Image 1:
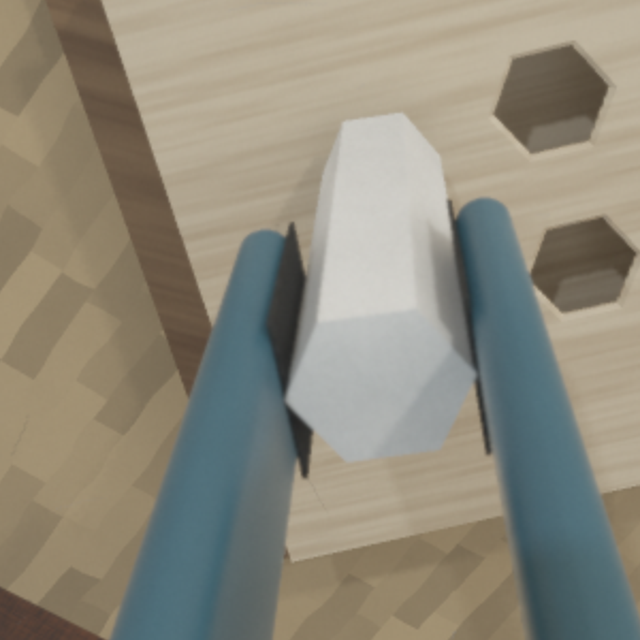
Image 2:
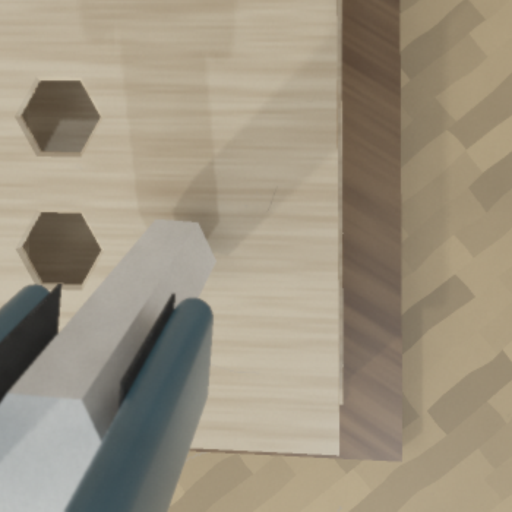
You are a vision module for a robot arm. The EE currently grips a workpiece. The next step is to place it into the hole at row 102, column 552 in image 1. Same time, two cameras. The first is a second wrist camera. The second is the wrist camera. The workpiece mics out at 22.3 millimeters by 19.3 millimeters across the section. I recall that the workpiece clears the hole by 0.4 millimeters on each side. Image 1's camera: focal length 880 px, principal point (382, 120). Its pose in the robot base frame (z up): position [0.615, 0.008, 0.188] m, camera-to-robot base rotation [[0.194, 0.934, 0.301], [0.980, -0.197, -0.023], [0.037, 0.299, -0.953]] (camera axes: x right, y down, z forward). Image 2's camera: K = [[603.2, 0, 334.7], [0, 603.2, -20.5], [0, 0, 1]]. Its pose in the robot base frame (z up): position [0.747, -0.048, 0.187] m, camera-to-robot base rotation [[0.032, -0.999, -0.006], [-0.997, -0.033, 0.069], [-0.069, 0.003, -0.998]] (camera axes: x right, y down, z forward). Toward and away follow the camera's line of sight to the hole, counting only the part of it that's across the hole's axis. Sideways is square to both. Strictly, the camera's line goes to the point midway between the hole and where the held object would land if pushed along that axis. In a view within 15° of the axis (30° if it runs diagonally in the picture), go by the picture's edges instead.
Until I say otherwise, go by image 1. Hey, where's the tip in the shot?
(381, 164)

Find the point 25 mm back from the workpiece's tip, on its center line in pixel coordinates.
(380, 223)

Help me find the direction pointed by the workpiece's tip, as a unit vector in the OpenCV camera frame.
[0.00, -0.33, 0.95]

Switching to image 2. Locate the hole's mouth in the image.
(59, 249)

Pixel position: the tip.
(174, 257)

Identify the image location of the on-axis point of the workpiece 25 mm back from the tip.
(140, 308)

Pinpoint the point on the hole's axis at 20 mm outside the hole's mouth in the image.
(16, 286)

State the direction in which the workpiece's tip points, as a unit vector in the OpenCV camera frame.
[0.03, 0.02, 1.00]

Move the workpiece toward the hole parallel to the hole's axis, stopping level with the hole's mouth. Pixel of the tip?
(182, 246)

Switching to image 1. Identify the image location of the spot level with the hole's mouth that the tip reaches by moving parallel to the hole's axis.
(379, 152)

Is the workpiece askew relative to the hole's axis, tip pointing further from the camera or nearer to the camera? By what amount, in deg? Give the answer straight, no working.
0.6 degrees nearer

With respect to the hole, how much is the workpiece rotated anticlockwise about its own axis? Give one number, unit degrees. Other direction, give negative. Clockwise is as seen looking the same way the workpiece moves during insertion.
-4.2

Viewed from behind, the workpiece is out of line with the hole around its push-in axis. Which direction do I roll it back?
Counterclockwise

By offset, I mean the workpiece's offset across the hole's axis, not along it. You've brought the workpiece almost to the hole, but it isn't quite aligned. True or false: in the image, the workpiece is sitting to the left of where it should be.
True

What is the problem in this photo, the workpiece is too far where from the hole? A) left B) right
A
